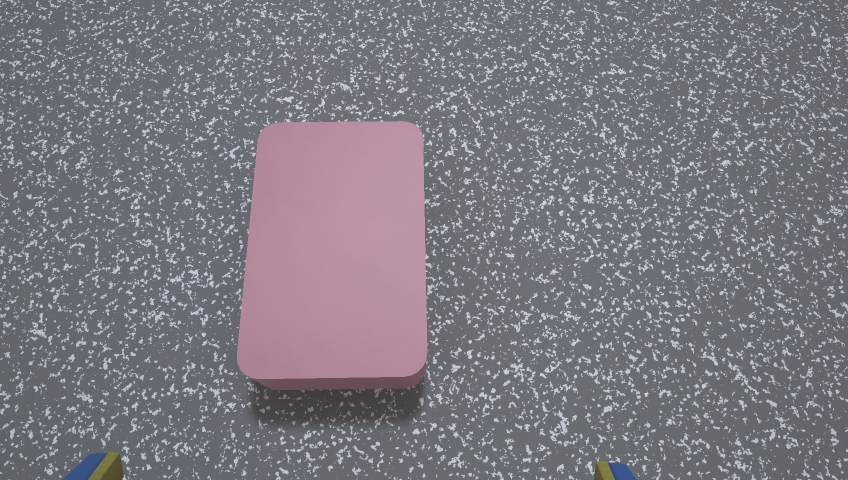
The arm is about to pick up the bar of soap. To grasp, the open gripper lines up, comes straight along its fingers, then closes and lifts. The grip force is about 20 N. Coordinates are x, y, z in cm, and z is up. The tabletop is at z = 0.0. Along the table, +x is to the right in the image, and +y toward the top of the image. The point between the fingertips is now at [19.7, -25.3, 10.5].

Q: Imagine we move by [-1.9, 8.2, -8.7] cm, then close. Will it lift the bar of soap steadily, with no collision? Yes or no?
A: Yes

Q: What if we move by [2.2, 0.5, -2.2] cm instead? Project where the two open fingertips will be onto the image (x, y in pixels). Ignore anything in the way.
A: [278, 440] and [665, 447]

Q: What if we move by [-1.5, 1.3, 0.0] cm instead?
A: [54, 386] and [505, 395]

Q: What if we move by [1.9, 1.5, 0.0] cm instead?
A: [241, 375] and [687, 384]

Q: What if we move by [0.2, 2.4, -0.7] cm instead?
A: [173, 336] and [582, 344]
